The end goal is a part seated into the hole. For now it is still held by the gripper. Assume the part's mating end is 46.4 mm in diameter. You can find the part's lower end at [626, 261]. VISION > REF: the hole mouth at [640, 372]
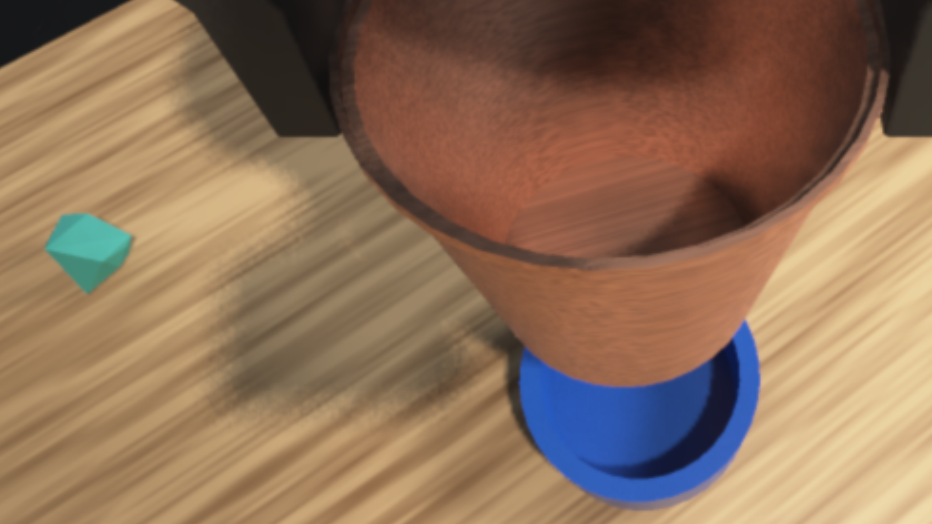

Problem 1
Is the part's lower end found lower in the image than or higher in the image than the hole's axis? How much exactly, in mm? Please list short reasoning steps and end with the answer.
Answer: Leading end at [626, 261], hole at [640, 372]
Gap along the axis ≈ 70.0 mm
Pushed straight in, it lands at [640, 348]
Its miss has a component of 24.5 px up in the image
Scale that way ≈ 4.15 px/mm
Offset = 24.5 / 4.15 = 5.9 mm
So: Higher, 5.9 mm
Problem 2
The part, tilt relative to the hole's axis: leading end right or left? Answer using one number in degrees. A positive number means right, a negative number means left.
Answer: -1
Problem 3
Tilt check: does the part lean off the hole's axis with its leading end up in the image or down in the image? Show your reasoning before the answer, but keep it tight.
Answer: Leading end at [626, 261]
50 mm back along its center line: [615, 79]
If it were straight, that would be at [608, 144]
The difference has a component of 68.6 px up in the image
At about 6.74 px/mm, that's 68.6 / 6.74 = 10.2 mm
Its tail end leans asin(10.2 / 50) = 12° that way, so its leading end points down in the image
So: Down
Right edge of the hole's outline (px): [739, 372]
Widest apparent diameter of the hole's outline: 204 px
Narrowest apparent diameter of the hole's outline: 198 px
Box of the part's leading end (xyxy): [496, 155, 757, 386]
